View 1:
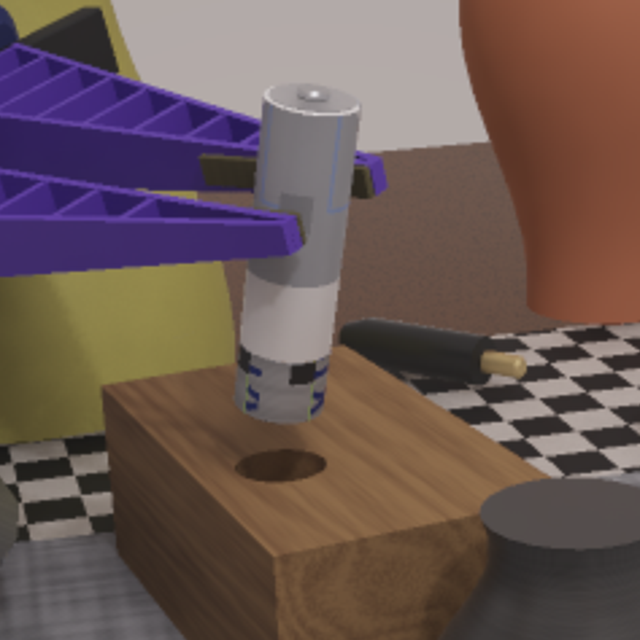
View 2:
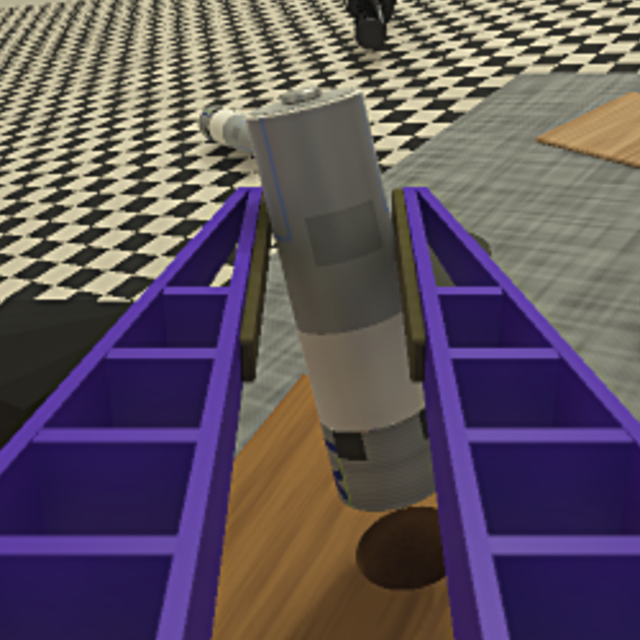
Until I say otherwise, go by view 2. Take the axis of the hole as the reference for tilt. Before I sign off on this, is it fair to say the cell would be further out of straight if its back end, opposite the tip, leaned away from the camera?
Yes
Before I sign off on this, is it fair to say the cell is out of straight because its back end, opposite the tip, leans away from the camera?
Yes
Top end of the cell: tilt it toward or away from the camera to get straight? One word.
toward
